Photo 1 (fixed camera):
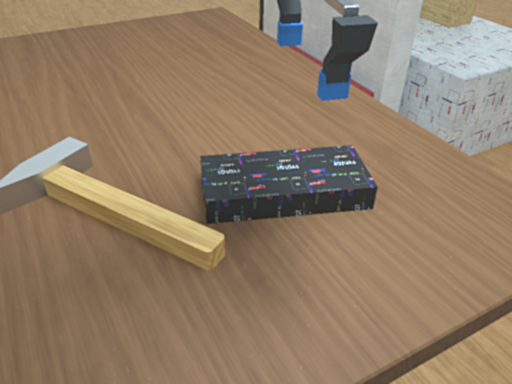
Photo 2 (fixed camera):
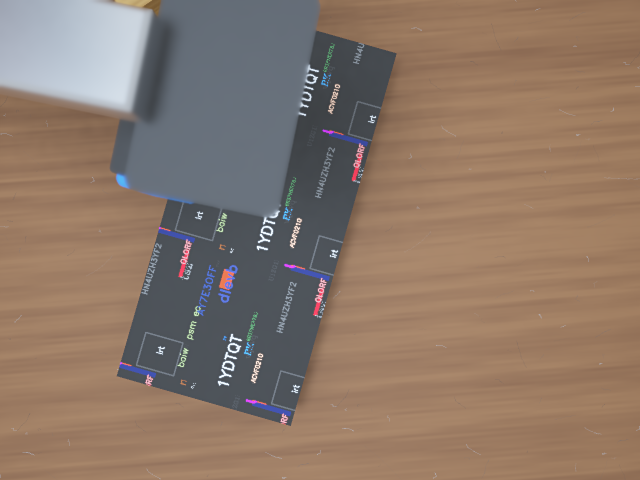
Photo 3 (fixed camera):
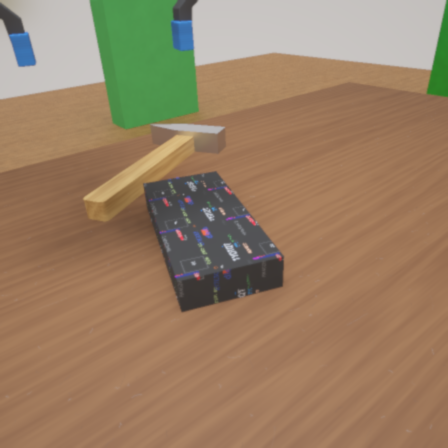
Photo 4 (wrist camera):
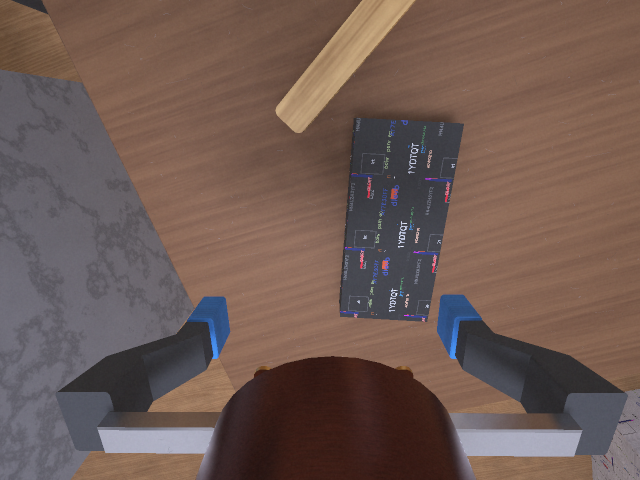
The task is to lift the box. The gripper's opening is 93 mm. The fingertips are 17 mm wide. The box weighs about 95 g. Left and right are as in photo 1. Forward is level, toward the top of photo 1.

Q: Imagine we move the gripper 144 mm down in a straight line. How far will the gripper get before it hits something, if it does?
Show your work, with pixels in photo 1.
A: Path of the gripper's tip: (308, 67) to (295, 212)
Height above the table: 161 mm to 17 mm
After 133 mm, a finger hits the box at (291, 173).
Answer: About 133 mm
